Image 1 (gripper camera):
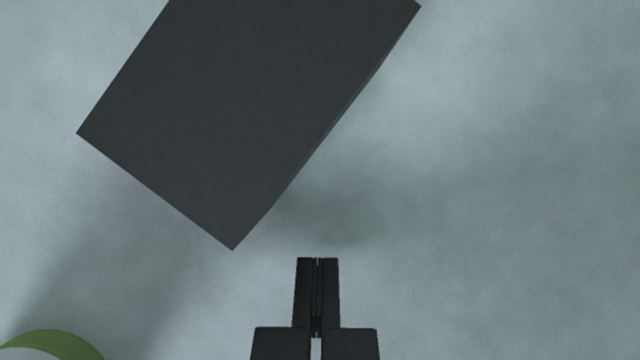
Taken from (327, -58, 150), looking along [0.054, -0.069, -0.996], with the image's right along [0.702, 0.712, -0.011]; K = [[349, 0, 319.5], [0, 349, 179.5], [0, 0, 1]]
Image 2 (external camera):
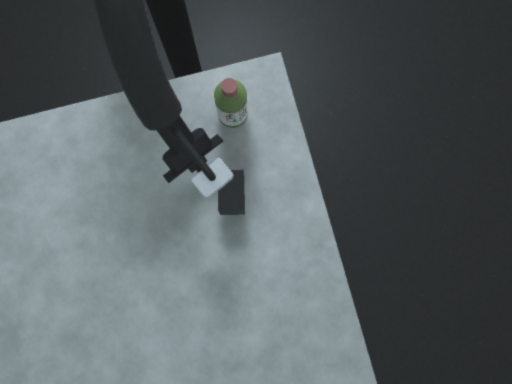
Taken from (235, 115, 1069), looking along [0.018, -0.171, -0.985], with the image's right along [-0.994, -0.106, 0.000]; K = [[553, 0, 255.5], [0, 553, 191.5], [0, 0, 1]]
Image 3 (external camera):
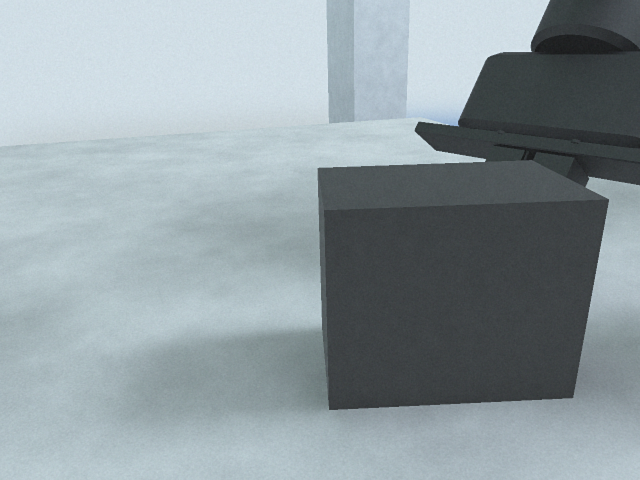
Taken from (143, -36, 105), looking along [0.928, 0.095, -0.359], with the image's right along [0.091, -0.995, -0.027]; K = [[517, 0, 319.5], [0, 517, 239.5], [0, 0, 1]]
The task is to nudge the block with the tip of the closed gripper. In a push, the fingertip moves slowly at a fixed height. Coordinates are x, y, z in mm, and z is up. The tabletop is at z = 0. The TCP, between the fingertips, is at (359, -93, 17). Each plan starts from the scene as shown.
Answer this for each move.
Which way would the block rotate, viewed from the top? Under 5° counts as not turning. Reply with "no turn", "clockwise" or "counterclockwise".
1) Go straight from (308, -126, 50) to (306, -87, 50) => no turn
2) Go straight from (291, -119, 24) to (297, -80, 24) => no turn
